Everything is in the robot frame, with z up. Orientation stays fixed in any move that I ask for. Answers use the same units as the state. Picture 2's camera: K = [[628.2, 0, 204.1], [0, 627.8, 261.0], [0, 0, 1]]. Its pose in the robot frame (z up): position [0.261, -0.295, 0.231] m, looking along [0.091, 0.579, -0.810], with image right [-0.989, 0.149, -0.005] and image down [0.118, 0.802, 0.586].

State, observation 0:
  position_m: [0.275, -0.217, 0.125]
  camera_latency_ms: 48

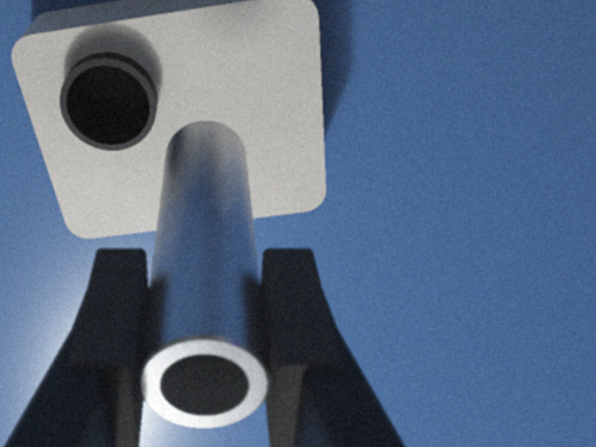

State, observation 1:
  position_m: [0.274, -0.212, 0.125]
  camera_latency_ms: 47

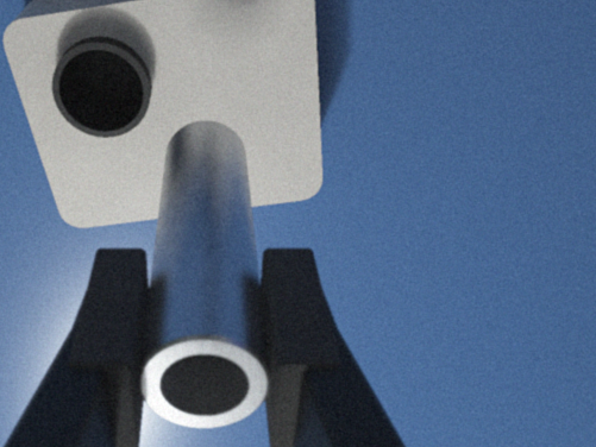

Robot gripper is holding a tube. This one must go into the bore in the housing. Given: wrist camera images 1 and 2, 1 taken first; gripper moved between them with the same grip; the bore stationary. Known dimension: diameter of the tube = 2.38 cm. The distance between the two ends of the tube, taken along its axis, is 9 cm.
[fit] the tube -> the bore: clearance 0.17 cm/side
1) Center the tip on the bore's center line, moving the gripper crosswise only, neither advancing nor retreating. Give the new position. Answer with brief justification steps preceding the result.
Now at [0.274, -0.212, 0.125]
Move by [0.032, -0.015, 0.000]
x: 0.274 + 0.032 = 0.306
y: -0.212 - 0.015 = -0.227
z: 0.125 + 0.000 = 0.125
So: [0.306, -0.227, 0.125]
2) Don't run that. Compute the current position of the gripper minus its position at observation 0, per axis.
[-0.001, 0.005, 0.000]
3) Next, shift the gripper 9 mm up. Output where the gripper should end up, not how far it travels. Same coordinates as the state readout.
[0.274, -0.212, 0.134]
